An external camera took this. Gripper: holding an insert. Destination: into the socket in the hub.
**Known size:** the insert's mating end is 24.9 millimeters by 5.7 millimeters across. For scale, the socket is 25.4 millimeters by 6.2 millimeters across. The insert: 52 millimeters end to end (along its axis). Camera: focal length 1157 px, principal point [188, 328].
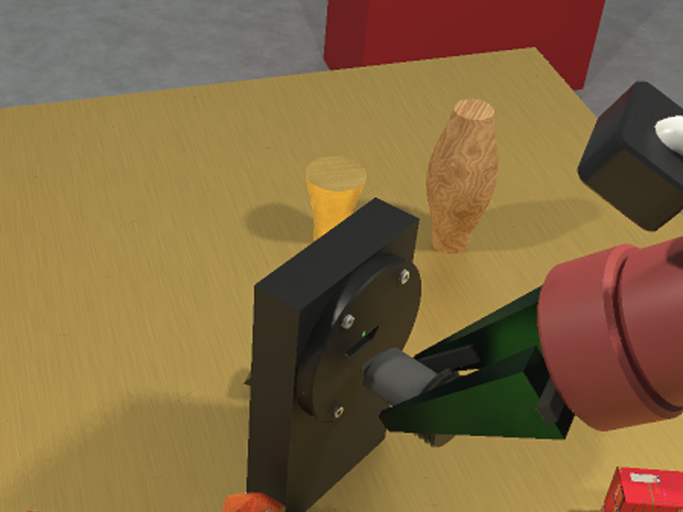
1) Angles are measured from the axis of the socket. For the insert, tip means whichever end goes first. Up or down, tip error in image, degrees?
Up 2.8°

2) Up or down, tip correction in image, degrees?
Down 2.8°

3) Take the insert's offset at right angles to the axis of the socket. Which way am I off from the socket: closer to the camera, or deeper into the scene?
Deeper into the scene.

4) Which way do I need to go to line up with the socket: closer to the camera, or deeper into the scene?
Closer to the camera.

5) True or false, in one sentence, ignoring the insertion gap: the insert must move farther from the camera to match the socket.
False, it must not move farther from the camera.

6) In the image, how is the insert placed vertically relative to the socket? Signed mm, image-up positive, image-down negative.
-5.1 mm

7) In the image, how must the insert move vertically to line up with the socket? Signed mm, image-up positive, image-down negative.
+5.1 mm
